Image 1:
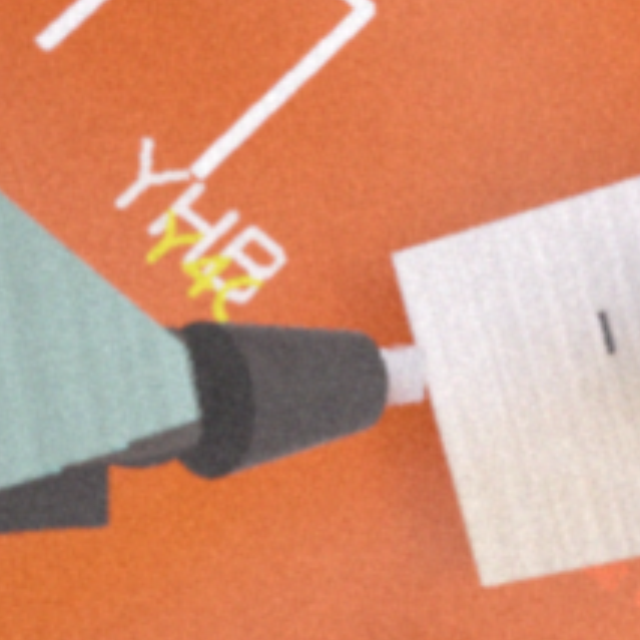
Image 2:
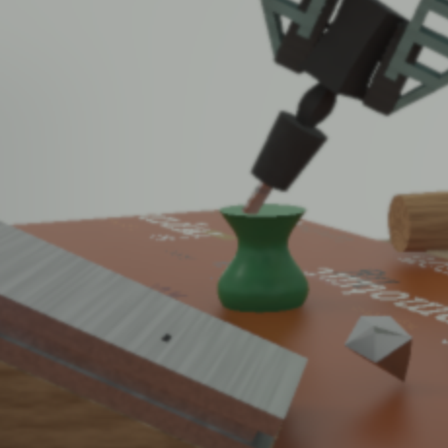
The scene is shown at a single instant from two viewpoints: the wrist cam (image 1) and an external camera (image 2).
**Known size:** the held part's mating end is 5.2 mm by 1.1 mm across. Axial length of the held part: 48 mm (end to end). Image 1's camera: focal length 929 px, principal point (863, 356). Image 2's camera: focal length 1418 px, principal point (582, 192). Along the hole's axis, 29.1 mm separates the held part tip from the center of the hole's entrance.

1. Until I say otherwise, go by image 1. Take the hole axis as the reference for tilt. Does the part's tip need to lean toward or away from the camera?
It needs to lean away from the camera.

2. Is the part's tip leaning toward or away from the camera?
It's leaning toward the camera.
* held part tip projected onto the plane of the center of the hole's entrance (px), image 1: (581, 346)

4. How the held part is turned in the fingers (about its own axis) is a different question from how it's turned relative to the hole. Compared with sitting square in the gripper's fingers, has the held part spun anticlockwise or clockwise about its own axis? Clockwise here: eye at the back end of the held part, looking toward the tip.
clockwise
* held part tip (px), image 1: (420, 372)

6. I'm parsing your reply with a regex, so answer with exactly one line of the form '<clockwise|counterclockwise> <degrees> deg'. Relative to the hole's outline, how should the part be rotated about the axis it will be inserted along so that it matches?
counterclockwise 22 deg

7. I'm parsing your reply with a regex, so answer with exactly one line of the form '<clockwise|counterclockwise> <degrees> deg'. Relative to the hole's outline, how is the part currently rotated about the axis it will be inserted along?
clockwise 22 deg
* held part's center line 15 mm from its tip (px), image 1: (272, 391)

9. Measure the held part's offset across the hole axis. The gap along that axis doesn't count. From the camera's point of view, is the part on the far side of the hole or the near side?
The far side

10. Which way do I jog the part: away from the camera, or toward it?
toward
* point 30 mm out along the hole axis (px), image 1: (445, 355)
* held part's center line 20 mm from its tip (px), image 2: (303, 126)
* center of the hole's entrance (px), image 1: (606, 332)
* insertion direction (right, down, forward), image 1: [0.23, -0.10, 0.97]
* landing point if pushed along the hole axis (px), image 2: (185, 344)

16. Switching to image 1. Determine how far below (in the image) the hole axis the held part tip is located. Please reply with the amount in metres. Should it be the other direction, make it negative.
0.0012

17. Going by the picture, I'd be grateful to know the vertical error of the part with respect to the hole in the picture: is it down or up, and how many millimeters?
Down, 1.2 mm
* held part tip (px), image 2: (249, 212)
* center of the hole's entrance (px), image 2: (166, 337)
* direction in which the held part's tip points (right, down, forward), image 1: [0.34, -0.08, 0.94]

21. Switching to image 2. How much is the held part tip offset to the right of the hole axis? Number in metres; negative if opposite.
0.0038

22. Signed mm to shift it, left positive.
3.8 mm

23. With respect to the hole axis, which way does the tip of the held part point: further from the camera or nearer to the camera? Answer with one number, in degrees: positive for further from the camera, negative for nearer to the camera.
3
